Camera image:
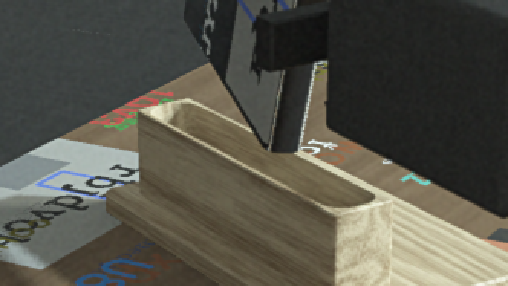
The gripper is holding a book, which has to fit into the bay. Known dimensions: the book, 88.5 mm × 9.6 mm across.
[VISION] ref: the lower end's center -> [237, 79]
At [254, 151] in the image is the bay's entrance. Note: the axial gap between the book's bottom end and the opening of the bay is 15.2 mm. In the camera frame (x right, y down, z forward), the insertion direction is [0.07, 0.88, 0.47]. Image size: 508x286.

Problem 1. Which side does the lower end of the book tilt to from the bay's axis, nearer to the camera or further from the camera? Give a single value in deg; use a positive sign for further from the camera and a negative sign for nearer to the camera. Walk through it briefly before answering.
Lower end at [237, 79]
10 mm back along its center line: [243, 42]
If it were straight, that would be at [237, 41]
The difference has a component of 0.9 px nearer to the camera
At about 1.13 px/mm, that's 0.9 / 1.13 = 0.8 mm
Its top leans asin(0.8 / 10) = 5° that way, so its lower end points further from the camera
Answer: 5

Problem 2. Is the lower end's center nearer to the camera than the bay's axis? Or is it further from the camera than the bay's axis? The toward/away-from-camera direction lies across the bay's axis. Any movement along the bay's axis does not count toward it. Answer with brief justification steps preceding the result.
Lower end at [237, 79], bay at [254, 151]
Gap along the axis ≈ 15.2 mm
Pushed straight in, it lands at [238, 135]
Its miss has a component of 16.0 px further from the camera
Scale that way ≈ 1.3 px/mm
Offset = 16.0 / 1.3 = 12.3 mm
Answer: Further

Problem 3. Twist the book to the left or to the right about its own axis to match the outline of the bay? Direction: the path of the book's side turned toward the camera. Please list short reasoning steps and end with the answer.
Across its lower end, its midline runs from [219, 78] to [255, 79]
Matched to the bay, that would run from [221, 81] to [253, 77]
So it's rolled about 16° to the left
Answer: Right

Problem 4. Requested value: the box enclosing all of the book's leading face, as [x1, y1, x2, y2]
[180, 15, 303, 153]

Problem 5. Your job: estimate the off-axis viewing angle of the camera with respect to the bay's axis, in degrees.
70°

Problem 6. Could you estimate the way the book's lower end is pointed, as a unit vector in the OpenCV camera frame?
[-0.08, 0.83, 0.55]
